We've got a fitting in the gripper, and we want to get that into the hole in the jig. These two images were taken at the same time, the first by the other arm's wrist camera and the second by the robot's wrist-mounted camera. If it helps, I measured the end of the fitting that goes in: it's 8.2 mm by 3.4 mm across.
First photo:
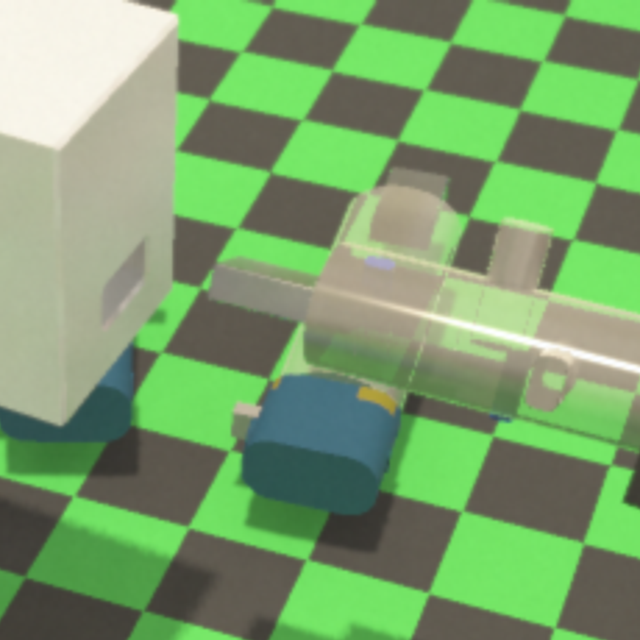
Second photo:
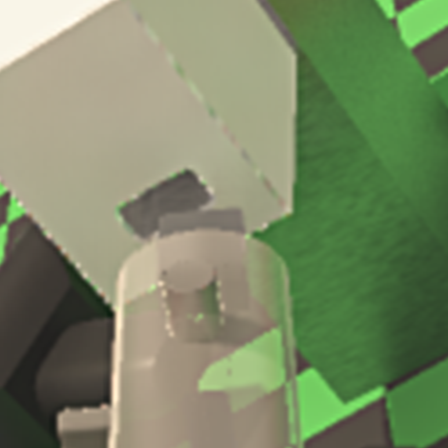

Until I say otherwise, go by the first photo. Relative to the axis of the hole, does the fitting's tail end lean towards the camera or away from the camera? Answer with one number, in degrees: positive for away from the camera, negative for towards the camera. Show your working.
Leading end at [222, 276]
30 mm back along its center line: [536, 357]
If it were straight, that would be at [529, 368]
The difference has a component of 3.2 px away from the camera
At about 1.75 px/mm, that's 3.2 / 1.75 = 1.8 mm
Its tail end leans asin(1.8 / 30) = 3° that way, so its leading end points towards the camera
Final answer: 3
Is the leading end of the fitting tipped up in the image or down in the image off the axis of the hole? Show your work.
Leading end at [222, 276]
30 mm back along its center line: [536, 357]
If it were straight, that would be at [529, 368]
The difference has a component of 13.4 px up in the image
At about 11.58 px/mm, that's 13.4 / 11.58 = 1.2 mm
Its tail end leans asin(1.2 / 30) = 2° that way, so its leading end points down in the image
Final answer: down
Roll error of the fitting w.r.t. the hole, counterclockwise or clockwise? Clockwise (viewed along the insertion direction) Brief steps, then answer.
Across its leading end, its midline runs from [219, 293] to [226, 259]
Matched to the hole, that would run from [221, 290] to [223, 262]
So it's rolled about 29° clockwise
Final answer: clockwise
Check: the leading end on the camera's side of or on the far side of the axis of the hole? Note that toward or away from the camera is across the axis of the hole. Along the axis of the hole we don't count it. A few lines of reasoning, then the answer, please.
The first photo: leading end at [222, 276], hole at [126, 283]
The second photo: leading end at [202, 224], hole at [165, 206]
Let g be the gap along the axis, d the offset away from the first photo's camera, and s the offset downward in the first photo
s ≈ -3.1 mm
In the first photo it looks 8.5 mm out along the axis: 0.93 g + 0.36 d = 8.5
In the second photo it looks 3.8 mm across the axis (right is positive): 1.0 d + 0.07 s = 3.8
Solving: g = 7.6 mm, d = 4.0 mm
Final answer: far side
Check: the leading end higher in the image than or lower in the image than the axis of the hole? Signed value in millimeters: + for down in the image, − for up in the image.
-3.1
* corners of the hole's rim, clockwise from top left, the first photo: [148, 235], [148, 276], [103, 331], [103, 290]
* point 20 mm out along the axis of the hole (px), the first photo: [325, 344]
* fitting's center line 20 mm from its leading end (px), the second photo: [204, 340]
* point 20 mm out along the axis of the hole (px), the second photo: [149, 321]
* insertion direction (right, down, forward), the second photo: [-0.06, -0.66, 0.75]
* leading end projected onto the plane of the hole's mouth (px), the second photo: [206, 184]
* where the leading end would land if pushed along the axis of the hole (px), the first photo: [150, 255]
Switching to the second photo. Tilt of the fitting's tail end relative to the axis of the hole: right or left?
right
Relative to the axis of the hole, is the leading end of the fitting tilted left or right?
left
